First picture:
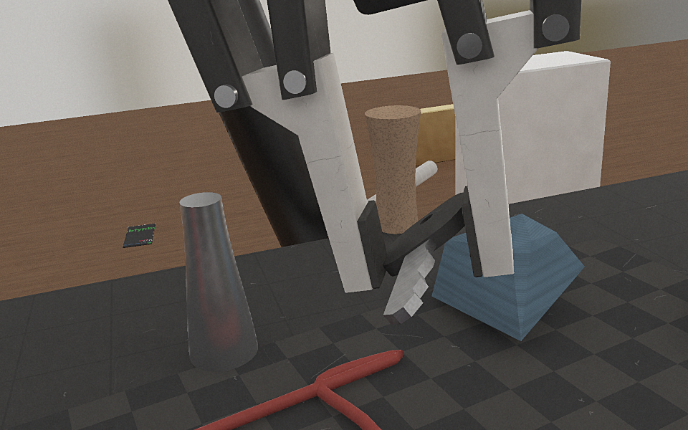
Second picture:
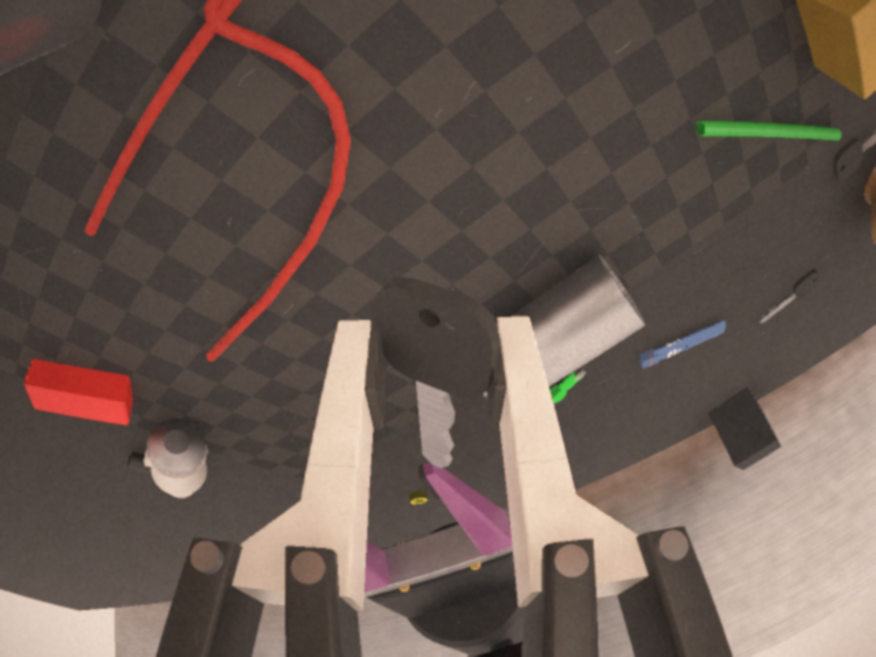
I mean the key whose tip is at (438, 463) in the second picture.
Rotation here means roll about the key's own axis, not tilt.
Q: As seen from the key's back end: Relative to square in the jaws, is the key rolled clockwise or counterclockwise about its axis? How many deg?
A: Clockwise, 28.4 deg
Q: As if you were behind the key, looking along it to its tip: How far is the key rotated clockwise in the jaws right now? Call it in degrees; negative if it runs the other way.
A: 28.4
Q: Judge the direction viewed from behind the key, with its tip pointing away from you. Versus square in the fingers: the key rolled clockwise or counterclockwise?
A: Clockwise
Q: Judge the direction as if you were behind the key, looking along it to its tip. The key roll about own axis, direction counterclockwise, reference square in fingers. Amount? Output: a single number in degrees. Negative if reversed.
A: -28.4
